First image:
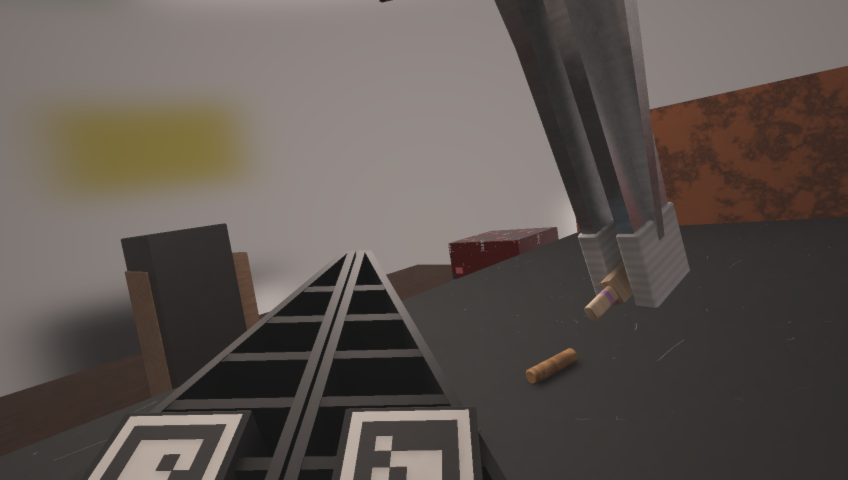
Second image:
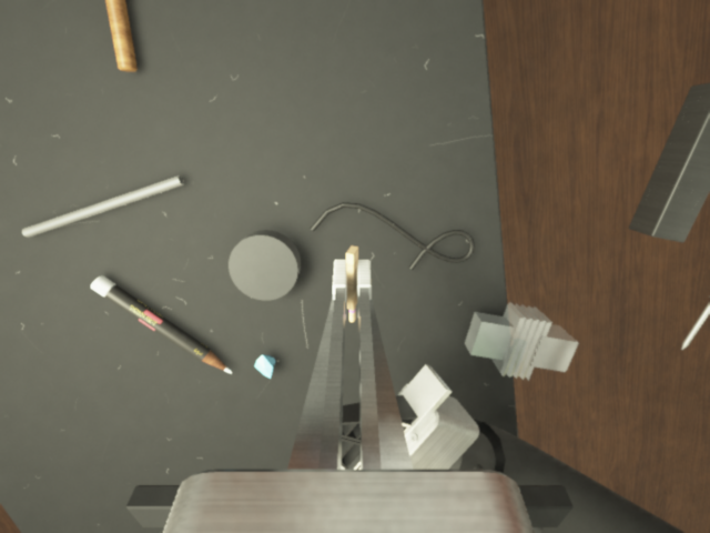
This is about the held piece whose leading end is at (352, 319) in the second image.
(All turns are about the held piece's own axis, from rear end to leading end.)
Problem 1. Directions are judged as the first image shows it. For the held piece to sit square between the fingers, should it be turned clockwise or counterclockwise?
Clockwise
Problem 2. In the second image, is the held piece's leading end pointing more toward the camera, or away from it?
Away
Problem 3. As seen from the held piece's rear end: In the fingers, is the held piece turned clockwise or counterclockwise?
Clockwise
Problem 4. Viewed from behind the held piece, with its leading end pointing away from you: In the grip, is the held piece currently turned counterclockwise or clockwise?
Clockwise
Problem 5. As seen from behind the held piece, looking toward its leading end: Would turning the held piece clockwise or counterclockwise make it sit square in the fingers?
Counterclockwise
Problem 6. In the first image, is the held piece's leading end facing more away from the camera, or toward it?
Toward
